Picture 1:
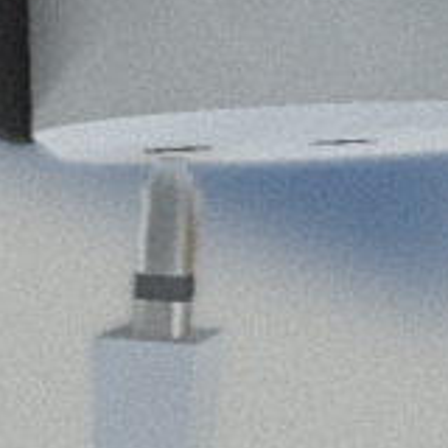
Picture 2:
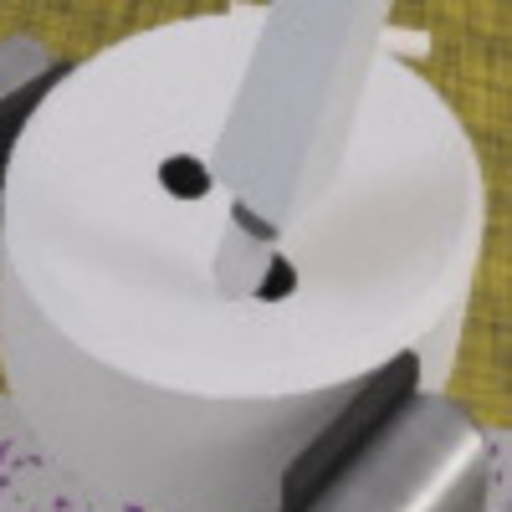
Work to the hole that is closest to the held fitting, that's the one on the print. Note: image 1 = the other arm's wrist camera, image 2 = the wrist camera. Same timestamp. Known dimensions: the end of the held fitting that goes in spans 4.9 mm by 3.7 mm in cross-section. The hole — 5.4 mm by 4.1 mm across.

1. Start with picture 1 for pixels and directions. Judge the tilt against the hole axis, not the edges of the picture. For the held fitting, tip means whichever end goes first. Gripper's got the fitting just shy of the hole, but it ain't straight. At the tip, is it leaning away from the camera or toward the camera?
Toward

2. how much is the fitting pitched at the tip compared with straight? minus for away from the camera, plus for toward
+7°

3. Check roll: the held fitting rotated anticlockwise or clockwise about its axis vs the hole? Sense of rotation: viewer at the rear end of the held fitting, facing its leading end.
anticlockwise

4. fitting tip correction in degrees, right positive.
-5

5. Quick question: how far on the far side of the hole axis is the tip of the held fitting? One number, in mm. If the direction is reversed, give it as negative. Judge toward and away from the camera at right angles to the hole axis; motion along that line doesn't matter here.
-4.2
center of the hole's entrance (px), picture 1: x=177, y=149
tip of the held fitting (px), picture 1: x=171, y=158
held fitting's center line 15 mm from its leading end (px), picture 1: x=160, y=346
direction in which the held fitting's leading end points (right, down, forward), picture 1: [0.06, -1.00, -0.03]
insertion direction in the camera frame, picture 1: [-0.06, -1.00, 0.07]
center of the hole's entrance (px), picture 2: x=267, y=274
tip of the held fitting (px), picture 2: x=230, y=292
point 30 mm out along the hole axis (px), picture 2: x=306, y=6
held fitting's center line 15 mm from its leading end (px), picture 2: x=275, y=165
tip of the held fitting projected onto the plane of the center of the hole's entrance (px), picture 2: x=229, y=299
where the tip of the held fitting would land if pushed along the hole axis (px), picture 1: x=170, y=146

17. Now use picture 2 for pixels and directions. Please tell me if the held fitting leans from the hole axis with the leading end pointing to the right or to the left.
left

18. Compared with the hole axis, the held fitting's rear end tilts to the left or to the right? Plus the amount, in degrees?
9 deg right

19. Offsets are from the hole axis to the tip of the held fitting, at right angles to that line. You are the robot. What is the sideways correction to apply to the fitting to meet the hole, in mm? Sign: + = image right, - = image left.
+3.0 mm
